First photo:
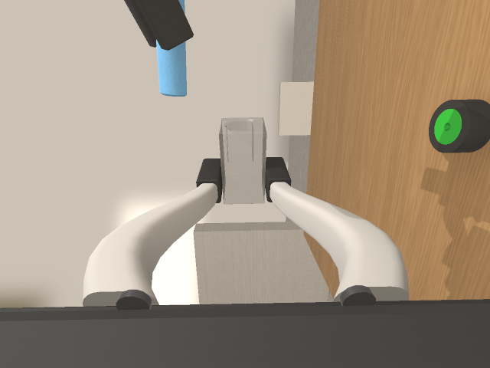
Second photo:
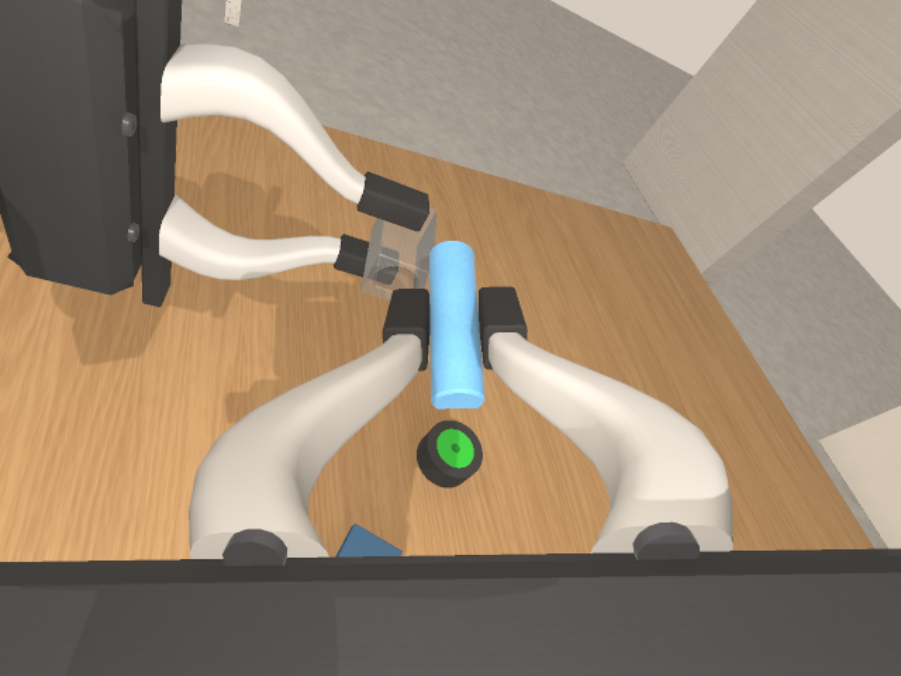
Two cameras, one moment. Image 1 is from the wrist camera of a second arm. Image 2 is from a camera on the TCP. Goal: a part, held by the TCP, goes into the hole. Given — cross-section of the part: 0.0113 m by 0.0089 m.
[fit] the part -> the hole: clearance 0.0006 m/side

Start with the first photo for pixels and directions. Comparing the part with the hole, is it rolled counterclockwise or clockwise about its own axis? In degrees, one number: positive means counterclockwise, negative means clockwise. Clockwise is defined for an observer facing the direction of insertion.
24

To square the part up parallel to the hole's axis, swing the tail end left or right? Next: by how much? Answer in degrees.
6° left

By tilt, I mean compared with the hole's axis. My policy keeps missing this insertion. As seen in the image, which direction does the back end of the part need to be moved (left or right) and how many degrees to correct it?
Left, 6 degrees

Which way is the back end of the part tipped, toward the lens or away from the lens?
Away from the lens

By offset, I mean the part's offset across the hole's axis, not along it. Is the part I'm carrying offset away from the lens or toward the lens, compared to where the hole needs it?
It's offset away from the lens.
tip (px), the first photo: (175, 94)
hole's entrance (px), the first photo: (242, 124)
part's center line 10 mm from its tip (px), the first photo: (174, 65)
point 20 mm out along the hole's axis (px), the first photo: (241, 66)
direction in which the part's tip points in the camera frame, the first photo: [-0.07, 0.88, 0.46]
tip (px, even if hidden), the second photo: (451, 254)
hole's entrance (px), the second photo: (396, 283)
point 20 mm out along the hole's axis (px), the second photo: (390, 334)
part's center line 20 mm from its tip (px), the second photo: (454, 319)
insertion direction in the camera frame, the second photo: [0.01, -0.78, 0.63]
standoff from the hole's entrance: 9.9 mm
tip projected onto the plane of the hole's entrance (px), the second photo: (451, 229)
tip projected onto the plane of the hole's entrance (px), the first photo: (179, 120)

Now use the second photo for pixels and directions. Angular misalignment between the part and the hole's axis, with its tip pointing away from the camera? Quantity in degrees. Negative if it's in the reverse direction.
-7
